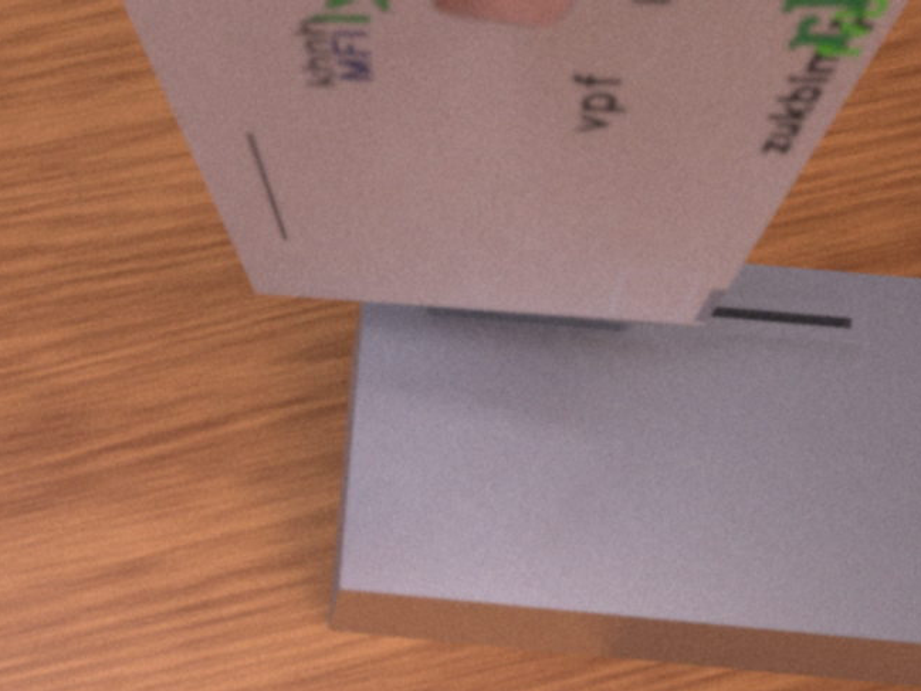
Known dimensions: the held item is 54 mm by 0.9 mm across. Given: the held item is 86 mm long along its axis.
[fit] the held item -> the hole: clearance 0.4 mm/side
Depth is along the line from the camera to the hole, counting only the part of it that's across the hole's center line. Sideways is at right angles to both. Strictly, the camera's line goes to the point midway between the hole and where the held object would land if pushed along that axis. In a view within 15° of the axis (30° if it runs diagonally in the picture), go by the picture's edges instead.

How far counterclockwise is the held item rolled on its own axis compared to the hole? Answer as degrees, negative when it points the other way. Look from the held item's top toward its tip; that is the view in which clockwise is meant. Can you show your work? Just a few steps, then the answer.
Across its tip, its midline runs from [267, 291] to [691, 321]
Matched to the hole, that would run from [265, 302] to [692, 309]
So it's rolled about 3° clockwise
Answer: -3

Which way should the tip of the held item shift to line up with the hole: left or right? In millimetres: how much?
19.5 mm right

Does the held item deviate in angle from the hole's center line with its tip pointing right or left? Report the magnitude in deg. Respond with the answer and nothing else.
7° right

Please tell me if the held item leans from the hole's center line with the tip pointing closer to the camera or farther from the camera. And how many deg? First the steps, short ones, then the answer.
Tip at [470, 305]
30 mm back along its center line: [476, 169]
If it were straight, that would be at [530, 153]
The difference has a component of 35.3 px closer to the camera
At about 9.72 px/mm, that's 35.3 / 9.72 = 3.6 mm
Its top leans asin(3.6 / 30) = 7° that way, so its tip points farther from the camera
Answer: 7° farther

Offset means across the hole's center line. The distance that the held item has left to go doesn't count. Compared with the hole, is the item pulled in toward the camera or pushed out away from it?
Pulled in

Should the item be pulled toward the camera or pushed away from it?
pushed
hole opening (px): [648, 305]
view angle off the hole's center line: 33°
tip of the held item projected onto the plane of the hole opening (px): [454, 348]
